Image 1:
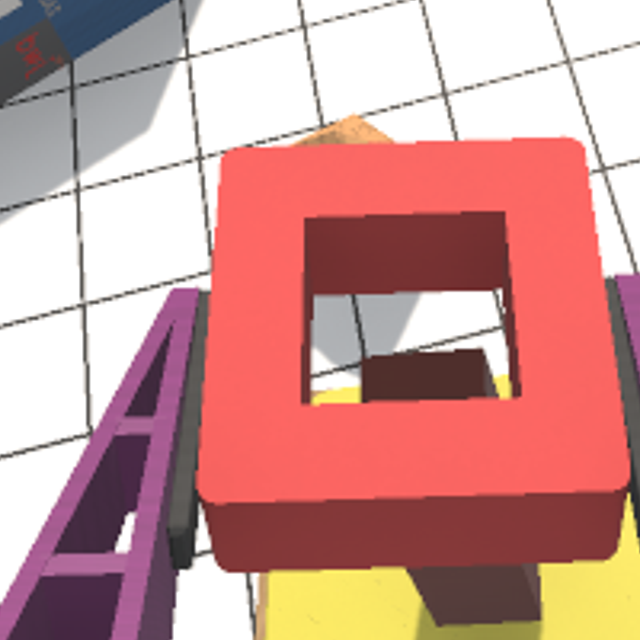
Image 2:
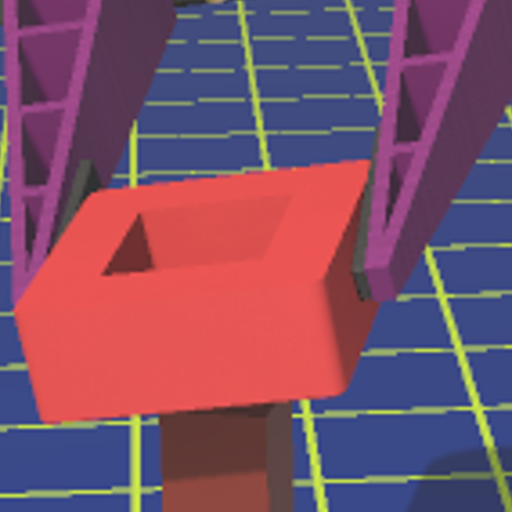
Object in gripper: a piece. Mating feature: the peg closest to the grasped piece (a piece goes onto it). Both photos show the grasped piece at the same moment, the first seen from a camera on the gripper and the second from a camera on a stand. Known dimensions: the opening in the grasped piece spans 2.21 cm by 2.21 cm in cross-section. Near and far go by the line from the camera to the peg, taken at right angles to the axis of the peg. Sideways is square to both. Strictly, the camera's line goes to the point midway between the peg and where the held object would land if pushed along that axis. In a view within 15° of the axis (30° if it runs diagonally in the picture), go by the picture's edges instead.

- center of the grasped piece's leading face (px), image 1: [410, 380]
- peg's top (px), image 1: [422, 413]
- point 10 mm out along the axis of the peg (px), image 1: [407, 378]
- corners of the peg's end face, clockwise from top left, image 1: [360, 356], [483, 347], [489, 474], [358, 483]
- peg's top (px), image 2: [226, 394]
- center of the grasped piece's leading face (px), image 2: [223, 342]
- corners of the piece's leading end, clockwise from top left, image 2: [115, 294], [396, 264], [345, 396], [37, 426]
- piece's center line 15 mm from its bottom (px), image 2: [200, 240]
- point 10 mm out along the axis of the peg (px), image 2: [223, 324]
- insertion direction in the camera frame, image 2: [0.02, 0.95, 0.31]
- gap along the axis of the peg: 7.7 mm
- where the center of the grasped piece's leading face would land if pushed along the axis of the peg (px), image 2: [225, 396]
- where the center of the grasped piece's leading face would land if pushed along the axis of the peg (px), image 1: [421, 407]
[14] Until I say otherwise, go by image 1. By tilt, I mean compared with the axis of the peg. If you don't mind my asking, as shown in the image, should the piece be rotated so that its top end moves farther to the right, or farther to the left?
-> Its top end should move 10.3° farther to the left.
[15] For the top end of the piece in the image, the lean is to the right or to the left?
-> right
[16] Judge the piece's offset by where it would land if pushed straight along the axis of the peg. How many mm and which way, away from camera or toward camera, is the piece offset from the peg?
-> 0.7 mm away from the camera.
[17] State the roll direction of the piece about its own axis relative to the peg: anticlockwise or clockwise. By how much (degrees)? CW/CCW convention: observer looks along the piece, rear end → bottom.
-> anticlockwise, 1.8°
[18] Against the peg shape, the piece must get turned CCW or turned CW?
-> CW
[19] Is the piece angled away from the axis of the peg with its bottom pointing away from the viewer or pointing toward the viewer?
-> toward
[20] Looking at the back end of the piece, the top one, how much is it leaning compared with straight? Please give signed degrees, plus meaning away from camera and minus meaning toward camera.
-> +2.1°
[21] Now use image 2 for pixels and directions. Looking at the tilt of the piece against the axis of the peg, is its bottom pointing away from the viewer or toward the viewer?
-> away
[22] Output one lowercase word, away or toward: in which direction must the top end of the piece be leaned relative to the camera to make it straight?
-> away
